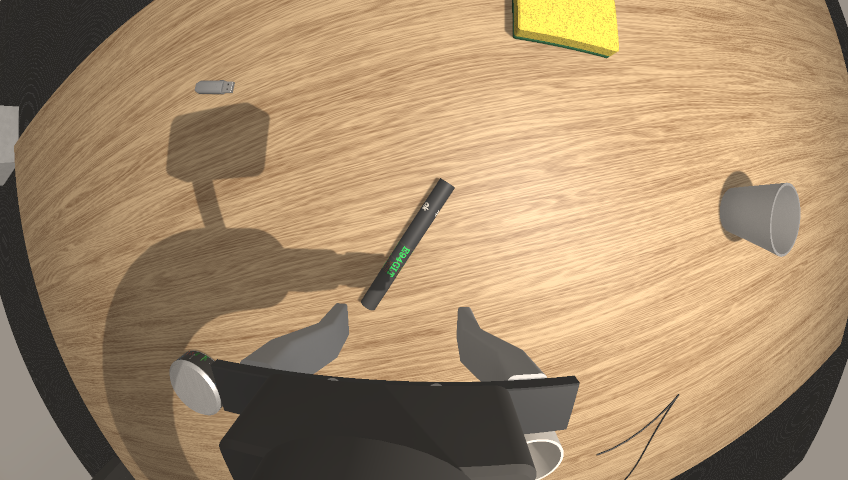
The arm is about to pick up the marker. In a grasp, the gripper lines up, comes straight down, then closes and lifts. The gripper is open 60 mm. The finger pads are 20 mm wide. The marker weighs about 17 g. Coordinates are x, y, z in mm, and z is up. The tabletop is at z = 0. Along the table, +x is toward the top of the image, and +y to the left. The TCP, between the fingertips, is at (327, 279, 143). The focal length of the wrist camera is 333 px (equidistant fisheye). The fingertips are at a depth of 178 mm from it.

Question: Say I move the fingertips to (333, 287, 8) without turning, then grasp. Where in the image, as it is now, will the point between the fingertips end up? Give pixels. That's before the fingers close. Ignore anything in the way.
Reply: (405, 255)

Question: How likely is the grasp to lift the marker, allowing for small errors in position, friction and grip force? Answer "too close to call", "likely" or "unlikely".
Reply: too close to call

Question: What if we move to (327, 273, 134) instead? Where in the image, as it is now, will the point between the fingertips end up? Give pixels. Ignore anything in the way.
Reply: (414, 316)

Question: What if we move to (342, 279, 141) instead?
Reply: (401, 295)

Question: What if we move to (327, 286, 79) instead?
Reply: (400, 286)

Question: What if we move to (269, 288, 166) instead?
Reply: (387, 430)
